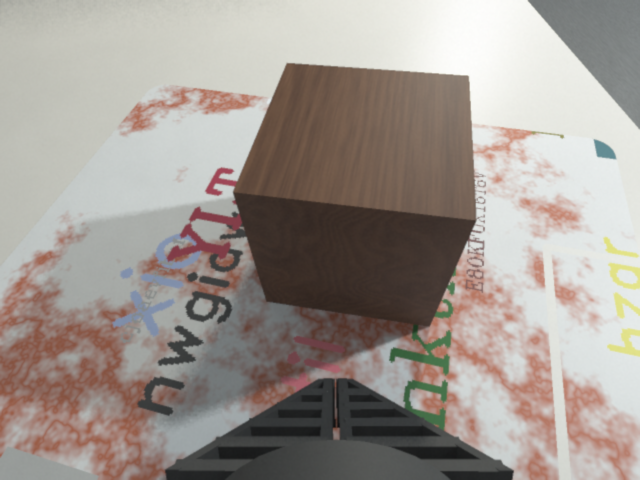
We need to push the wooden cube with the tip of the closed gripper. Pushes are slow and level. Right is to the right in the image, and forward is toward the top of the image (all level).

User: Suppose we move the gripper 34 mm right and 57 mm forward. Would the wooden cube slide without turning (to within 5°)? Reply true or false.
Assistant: false
